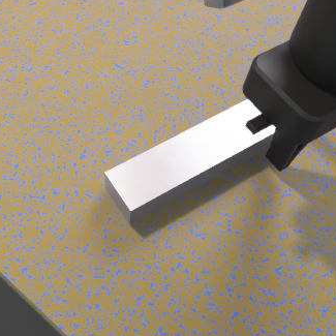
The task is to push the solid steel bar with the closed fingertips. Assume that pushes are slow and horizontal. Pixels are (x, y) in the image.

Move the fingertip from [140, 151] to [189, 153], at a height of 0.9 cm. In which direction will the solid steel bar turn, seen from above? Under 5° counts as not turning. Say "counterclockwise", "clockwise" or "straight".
counterclockwise
